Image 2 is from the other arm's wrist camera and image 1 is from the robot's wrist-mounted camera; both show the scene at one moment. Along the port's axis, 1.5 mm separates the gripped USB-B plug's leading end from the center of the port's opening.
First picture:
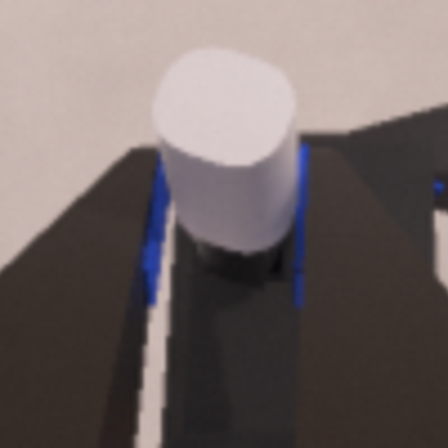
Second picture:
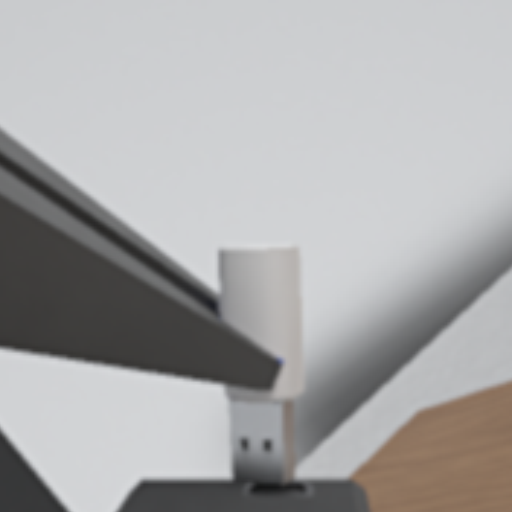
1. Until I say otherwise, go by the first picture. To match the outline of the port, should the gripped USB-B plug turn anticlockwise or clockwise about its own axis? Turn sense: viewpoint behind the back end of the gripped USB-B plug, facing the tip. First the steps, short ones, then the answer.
Across its tip, its midline runs from (210,233) to (276,256)
Matched to the port, that would run from (207,244) to (279,245)
So it's rolled about 20° clockwise
Answer: anticlockwise
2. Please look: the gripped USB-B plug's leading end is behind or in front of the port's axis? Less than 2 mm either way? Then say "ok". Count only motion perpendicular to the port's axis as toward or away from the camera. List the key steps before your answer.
The first picture: tip at (243,245), port at (245,237)
The second picture: tip at (267,477), port at (278,487)
Let g be the gap along the axis, d the offset away from the first picture's camera, and s the offset to the right in the first picture
s ≈ -0.3 mm
In the first picture it looks -0.8 mm out along the axis: 0.39 g + 0.92 d = -0.8
In the second picture it looks 1.5 mm out along the axis: 0.97 g + 0.04 d - 0.25 s = 1.5
Solving: g = 1.5 mm, d = -1.5 mm
Answer: ok
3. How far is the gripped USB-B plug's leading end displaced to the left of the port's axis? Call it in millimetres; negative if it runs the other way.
0.3
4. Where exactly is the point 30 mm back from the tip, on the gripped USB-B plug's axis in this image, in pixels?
(225,117)
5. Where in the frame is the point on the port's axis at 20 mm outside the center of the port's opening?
(232,152)
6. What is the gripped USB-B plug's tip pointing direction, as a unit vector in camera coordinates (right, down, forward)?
[-0.03, 0.44, 0.90]
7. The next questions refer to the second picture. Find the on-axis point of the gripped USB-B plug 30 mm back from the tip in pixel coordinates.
(259,264)
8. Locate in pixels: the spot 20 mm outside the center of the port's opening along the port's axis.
(276,348)
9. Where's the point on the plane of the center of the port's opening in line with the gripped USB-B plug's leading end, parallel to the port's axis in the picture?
(267,487)
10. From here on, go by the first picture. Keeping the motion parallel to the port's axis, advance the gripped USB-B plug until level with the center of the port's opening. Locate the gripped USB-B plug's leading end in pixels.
(244,250)
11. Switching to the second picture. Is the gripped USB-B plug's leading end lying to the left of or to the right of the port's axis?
left
